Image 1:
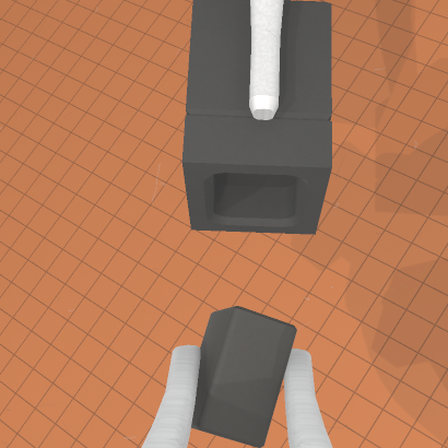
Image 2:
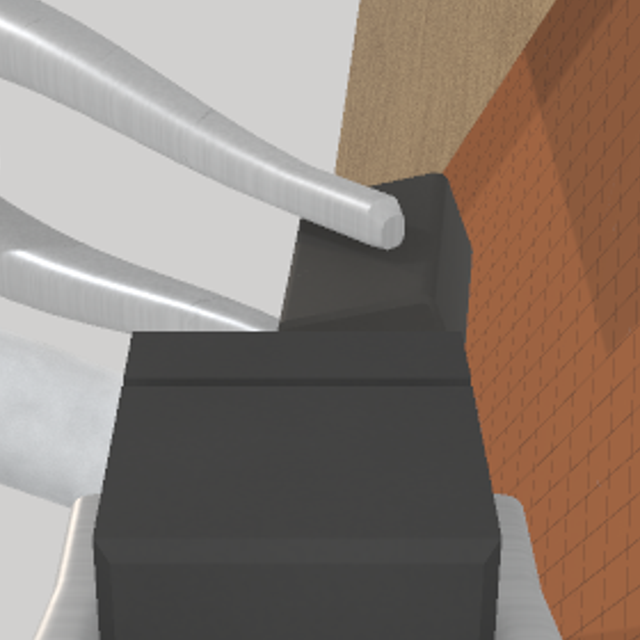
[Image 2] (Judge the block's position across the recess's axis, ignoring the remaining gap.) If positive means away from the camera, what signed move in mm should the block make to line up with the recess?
-1.0 mm

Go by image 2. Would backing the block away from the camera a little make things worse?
Yes

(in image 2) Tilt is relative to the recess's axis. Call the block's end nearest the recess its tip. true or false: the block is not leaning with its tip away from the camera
false

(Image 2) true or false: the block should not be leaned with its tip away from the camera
true

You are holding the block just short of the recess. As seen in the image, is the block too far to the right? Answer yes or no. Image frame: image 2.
Yes

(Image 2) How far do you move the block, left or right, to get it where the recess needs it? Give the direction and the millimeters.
9.6 mm left

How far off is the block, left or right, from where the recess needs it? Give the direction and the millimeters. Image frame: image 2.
9.6 mm right

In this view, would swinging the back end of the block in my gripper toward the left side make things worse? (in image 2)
No

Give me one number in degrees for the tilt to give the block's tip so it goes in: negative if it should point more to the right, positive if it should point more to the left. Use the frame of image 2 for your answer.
-8°

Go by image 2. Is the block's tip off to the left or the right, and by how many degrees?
The left, 8°
